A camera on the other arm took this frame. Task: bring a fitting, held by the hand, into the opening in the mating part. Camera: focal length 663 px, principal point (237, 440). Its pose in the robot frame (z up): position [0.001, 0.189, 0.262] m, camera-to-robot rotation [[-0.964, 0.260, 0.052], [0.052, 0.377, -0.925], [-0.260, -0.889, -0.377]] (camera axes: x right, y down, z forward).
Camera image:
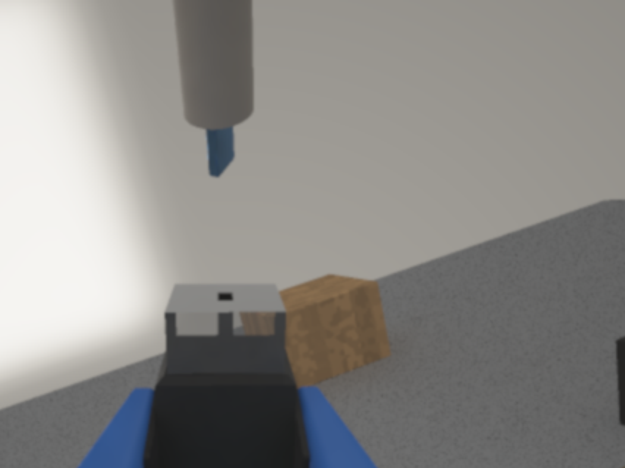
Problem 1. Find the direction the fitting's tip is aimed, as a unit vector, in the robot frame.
[0.17, -0.50, -0.85]
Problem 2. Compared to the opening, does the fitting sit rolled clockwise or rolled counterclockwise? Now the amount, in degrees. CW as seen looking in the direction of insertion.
clockwise, 25 degrees
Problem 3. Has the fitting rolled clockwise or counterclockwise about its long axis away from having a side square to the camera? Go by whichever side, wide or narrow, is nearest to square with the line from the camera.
clockwise
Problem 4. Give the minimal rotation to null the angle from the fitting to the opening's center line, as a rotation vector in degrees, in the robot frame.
[27, -3, 7]
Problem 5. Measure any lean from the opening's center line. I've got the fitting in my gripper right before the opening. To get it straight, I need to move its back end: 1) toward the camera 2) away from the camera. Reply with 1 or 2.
2
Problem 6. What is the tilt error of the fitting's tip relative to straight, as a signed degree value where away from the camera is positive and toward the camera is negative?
+28°
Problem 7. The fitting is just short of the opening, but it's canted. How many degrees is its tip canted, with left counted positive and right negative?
-2°
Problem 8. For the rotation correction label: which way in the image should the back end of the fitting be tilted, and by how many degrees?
Right, 2°
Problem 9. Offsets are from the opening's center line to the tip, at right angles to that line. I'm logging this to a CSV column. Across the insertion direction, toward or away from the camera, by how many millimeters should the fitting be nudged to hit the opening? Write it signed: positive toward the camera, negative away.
-2
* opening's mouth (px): (225, 296)
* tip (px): (222, 166)
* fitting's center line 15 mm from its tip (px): (214, 36)
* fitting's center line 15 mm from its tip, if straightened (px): (220, 28)
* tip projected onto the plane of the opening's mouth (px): (223, 300)
